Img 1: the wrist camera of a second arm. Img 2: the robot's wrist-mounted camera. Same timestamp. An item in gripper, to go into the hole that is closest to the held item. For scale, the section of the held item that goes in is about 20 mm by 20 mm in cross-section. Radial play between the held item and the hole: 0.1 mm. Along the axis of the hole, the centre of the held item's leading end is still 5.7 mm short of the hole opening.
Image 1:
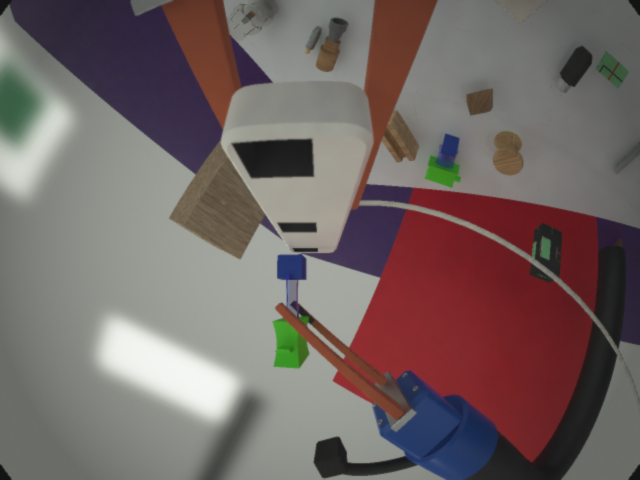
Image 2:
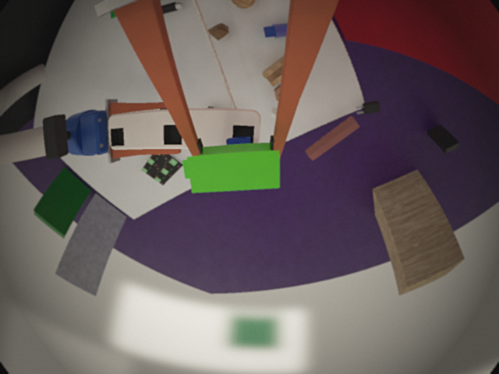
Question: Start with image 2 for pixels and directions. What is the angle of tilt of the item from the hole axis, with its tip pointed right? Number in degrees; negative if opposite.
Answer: 1
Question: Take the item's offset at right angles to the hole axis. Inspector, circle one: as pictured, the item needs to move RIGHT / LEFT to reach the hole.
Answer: Right
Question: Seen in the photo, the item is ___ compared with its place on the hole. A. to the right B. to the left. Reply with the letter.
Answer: B
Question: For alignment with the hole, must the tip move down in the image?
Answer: No
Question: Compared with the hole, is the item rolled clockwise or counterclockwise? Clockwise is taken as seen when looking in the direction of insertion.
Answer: Counterclockwise
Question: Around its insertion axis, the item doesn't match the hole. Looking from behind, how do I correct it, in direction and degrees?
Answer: Clockwise by 7°
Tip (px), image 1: (292, 256)
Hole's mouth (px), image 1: (305, 250)
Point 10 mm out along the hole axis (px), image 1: (305, 262)
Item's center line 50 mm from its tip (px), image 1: (292, 317)
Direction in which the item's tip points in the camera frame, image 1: [-0.01, -0.97, 0.23]
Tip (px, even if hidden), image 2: (239, 147)
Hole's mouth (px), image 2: (243, 135)
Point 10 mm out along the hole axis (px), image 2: (243, 137)
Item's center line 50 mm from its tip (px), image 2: (237, 158)
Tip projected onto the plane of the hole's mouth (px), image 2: (239, 146)
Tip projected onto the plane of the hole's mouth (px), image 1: (292, 249)
